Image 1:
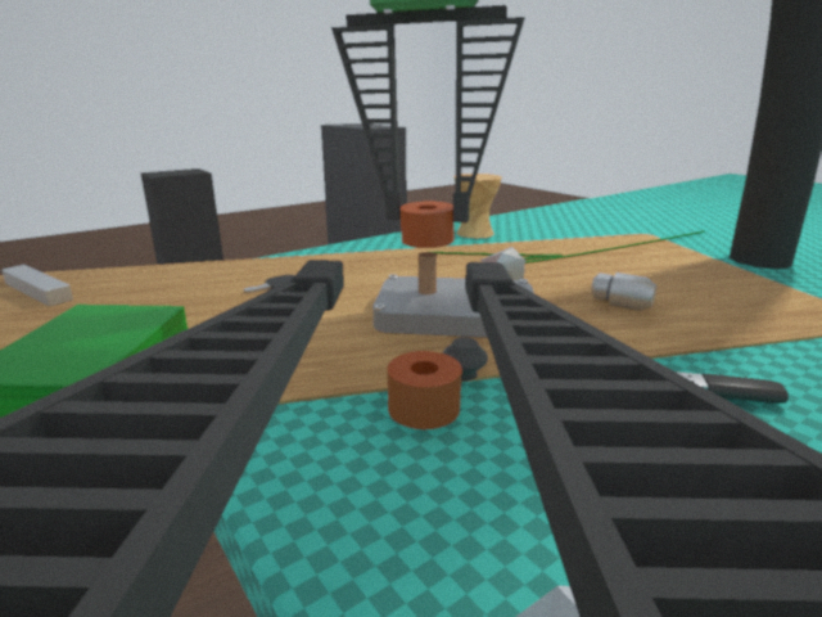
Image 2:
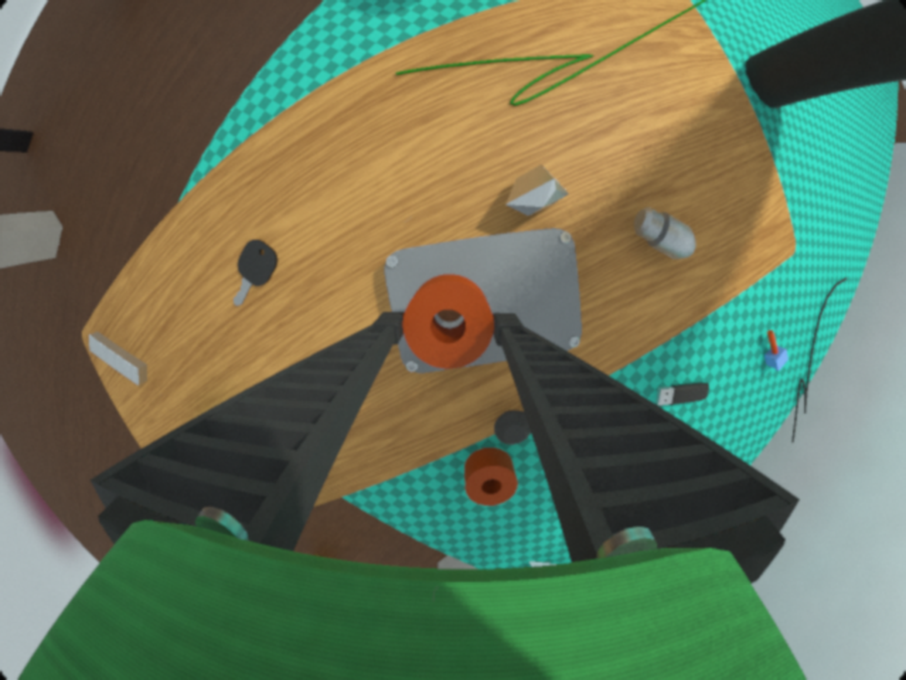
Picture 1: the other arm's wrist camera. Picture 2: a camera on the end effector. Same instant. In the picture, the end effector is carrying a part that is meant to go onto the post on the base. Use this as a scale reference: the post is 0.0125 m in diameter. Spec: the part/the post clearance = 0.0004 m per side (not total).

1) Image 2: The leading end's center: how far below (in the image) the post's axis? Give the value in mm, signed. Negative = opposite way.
0.0
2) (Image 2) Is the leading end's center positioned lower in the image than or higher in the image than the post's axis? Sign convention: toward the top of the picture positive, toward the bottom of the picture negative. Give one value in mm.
0.0
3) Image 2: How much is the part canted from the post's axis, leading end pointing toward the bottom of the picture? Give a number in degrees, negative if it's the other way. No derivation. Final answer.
-2
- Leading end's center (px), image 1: (427, 240)
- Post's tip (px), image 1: (427, 254)
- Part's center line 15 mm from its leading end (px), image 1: (427, 217)
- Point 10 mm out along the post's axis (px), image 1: (427, 239)
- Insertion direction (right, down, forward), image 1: [0.00, 0.93, 0.37]
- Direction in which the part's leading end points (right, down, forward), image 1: [0.03, 0.92, 0.40]
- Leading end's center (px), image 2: (449, 313)
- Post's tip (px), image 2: (449, 309)
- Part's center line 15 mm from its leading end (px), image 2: (448, 321)
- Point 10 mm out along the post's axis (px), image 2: (449, 313)
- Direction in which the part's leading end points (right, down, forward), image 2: [0.01, -0.30, 0.95]
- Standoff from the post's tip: 9.3 mm
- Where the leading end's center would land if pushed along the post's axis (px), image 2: (449, 309)
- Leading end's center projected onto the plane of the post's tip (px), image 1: (427, 254)
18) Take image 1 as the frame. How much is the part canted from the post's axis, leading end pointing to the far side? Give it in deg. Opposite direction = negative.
2
